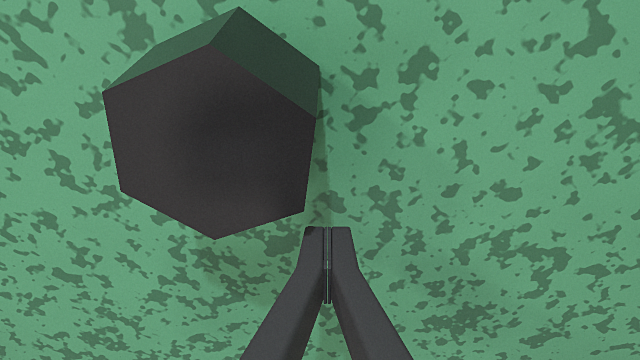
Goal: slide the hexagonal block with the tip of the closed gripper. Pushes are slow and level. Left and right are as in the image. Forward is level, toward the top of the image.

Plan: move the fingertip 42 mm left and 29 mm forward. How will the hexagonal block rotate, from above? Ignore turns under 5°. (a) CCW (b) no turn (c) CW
c

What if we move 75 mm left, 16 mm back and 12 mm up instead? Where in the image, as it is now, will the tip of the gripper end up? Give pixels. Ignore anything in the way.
[116, 297]

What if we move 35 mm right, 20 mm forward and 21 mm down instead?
[423, 167]

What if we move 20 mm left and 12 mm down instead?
[275, 222]

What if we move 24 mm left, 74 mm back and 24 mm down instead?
[278, 317]

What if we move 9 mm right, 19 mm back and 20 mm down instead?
[347, 243]
